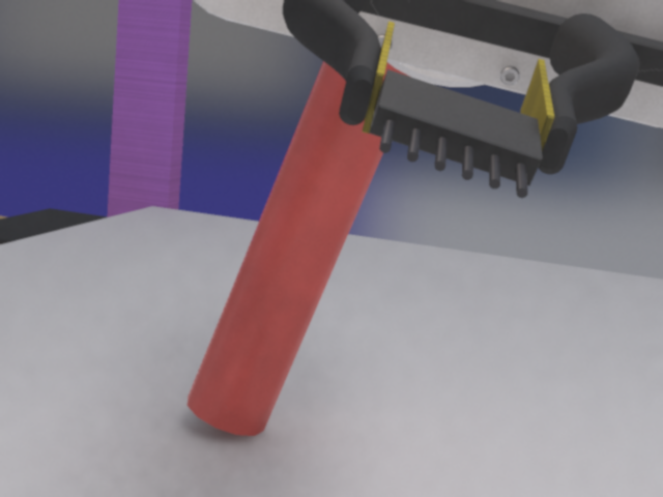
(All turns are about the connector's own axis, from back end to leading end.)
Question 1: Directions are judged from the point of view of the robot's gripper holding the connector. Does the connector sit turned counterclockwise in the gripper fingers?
Yes
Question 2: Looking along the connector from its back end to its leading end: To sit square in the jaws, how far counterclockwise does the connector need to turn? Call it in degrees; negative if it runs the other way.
-4
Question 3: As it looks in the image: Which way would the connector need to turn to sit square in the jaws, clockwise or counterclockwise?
Counterclockwise
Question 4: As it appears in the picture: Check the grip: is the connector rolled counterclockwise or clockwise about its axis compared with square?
Clockwise
